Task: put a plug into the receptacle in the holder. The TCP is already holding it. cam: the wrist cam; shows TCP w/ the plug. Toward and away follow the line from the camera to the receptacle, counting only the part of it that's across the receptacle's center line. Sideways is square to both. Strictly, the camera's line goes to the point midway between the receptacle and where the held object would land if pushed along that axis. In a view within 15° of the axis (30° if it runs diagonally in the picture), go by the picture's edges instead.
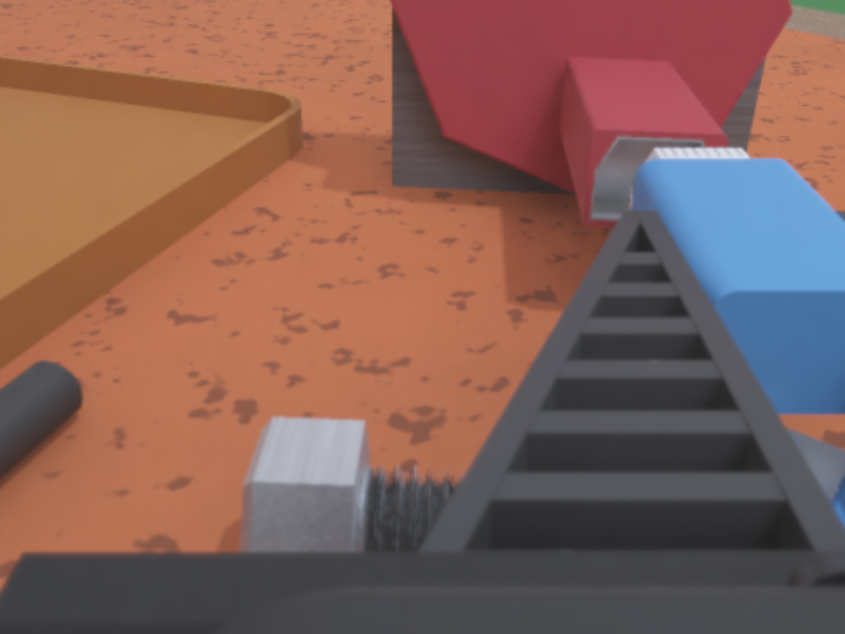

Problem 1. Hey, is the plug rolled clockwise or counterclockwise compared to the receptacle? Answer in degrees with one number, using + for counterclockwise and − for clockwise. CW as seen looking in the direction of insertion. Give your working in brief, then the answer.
Across its tip, its midline runs from [631, 190] to [751, 190]
Matched to the receptacle, that would run from [631, 188] to [751, 192]
So it's rolled about 2° counterclockwise
Answer: +2
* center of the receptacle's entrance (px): [653, 181]
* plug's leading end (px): [691, 190]
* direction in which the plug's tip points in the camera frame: [0.00, -0.46, 0.89]
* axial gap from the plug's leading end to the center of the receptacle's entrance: 10.0 mm
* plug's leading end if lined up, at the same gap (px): [665, 205]
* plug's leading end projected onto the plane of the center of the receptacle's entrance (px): [678, 167]
